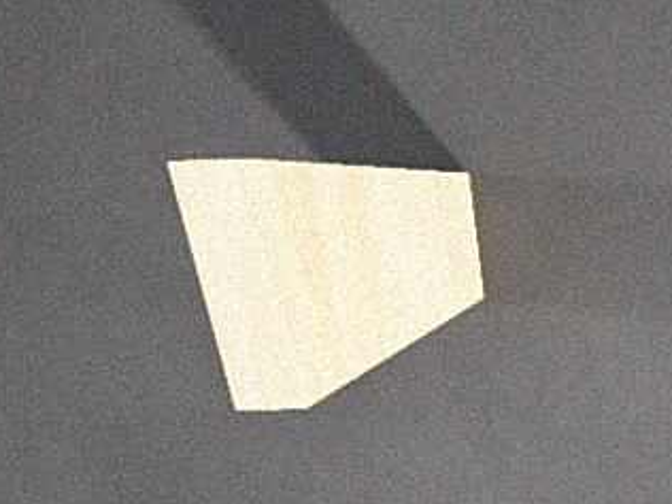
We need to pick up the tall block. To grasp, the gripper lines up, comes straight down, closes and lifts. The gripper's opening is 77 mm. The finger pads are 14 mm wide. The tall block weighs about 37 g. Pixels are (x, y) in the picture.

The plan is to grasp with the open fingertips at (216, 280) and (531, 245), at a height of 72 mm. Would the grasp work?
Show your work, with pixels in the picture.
Way in: clear.
The fingers overlap it by 56 mm from their tips.
Width at the pads: 13 mm
Once gripped, the pads press on it head-on.
Weight: about 37 g
Center of mass: (387, 256), 1 mm horizontally from the middle of where it's gripped
The pads can hold that.
Answer: Yes
